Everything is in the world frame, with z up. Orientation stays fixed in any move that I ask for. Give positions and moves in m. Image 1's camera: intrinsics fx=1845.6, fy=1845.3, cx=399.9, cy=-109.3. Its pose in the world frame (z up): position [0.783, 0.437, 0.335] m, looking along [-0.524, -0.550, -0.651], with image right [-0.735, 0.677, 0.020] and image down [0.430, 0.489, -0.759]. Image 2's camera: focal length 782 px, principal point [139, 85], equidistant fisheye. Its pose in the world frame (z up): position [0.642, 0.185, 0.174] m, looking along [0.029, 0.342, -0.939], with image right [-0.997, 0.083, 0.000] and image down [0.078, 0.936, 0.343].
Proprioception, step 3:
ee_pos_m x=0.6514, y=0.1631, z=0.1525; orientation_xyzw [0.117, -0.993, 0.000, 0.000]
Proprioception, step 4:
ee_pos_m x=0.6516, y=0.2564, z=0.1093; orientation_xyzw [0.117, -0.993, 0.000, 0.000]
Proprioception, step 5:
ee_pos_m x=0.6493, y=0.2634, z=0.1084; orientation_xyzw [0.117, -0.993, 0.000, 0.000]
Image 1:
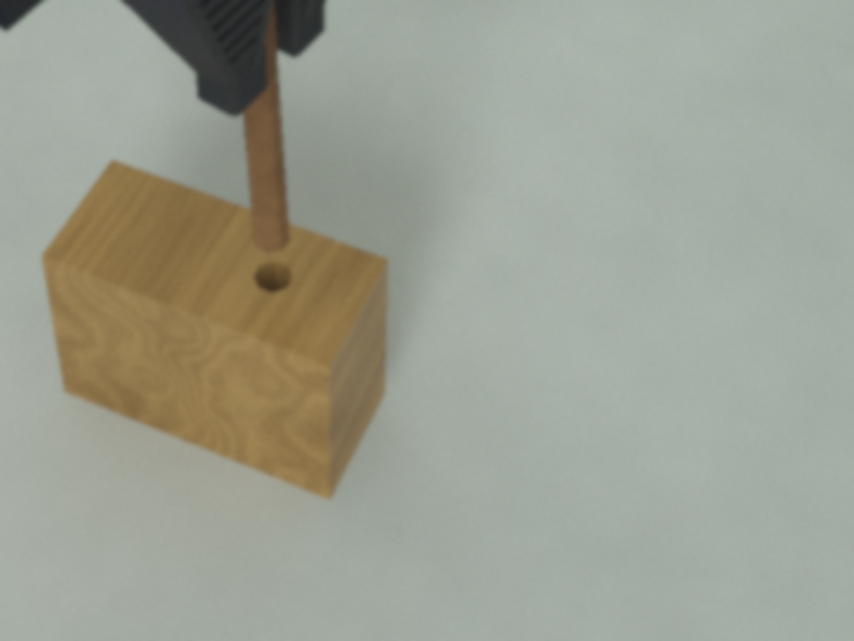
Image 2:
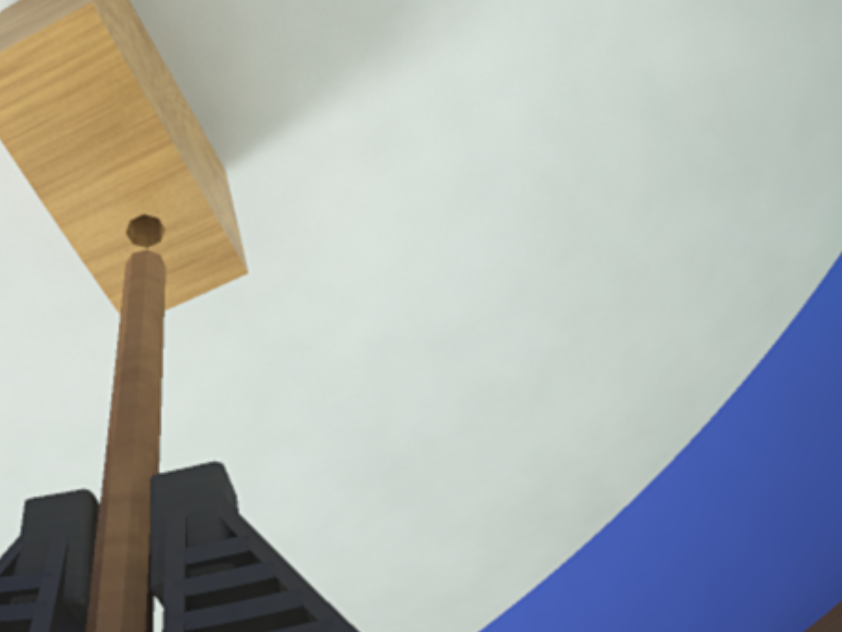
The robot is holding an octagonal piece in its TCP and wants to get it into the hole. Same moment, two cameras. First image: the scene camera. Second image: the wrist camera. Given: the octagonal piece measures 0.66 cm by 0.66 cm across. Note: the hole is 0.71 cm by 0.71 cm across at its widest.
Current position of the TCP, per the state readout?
x=0.6493, y=0.2634, z=0.1084
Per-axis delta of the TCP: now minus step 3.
x=-0.0021, y=0.1003, z=-0.0441
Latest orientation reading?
[0.117, -0.993, 0.000, 0.000]
